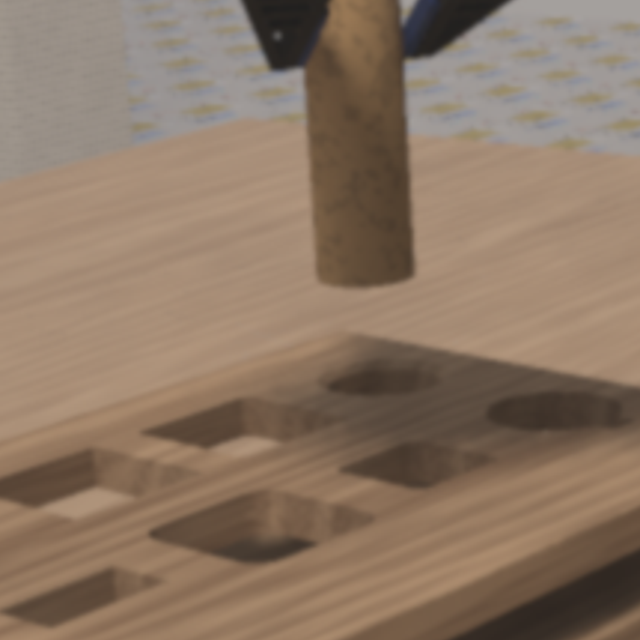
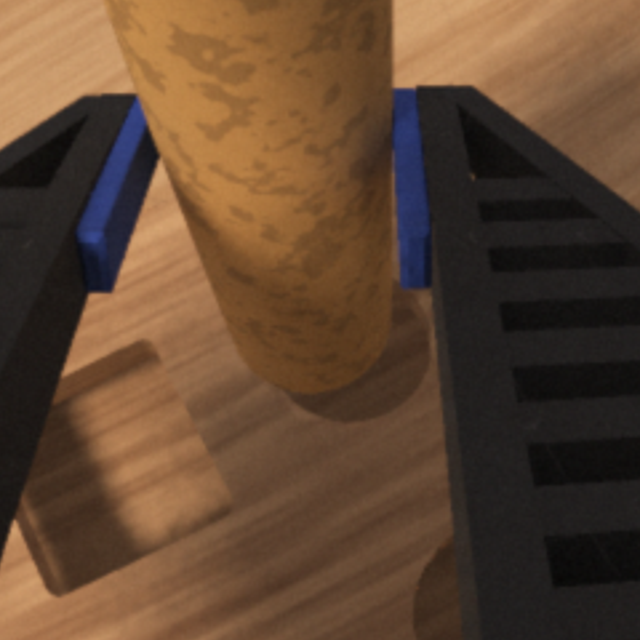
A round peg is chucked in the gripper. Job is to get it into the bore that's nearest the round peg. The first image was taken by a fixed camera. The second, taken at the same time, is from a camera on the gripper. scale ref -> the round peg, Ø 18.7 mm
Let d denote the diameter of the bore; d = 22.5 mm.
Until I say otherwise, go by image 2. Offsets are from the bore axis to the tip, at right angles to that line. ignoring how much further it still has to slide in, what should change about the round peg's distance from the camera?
make it farther
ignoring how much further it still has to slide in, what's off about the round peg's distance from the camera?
it's too close
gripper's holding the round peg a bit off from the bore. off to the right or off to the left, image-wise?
to the left
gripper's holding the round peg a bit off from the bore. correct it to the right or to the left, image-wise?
to the right
